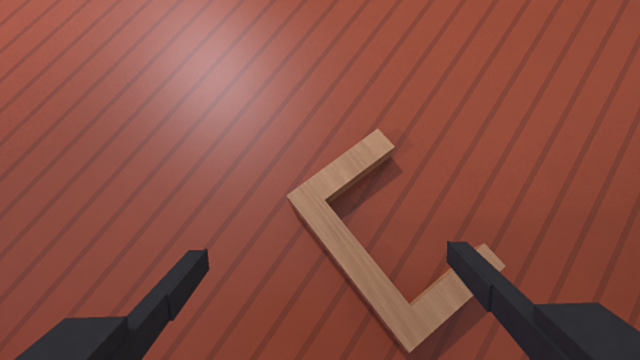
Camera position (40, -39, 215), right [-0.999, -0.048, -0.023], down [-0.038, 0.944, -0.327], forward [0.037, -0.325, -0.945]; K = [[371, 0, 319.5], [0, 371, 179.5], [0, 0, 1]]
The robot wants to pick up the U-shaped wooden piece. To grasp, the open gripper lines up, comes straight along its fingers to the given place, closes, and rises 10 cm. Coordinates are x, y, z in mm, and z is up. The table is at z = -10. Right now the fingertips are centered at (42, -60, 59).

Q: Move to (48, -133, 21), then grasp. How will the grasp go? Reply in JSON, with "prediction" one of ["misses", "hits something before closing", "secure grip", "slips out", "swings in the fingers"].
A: {"prediction": "misses"}
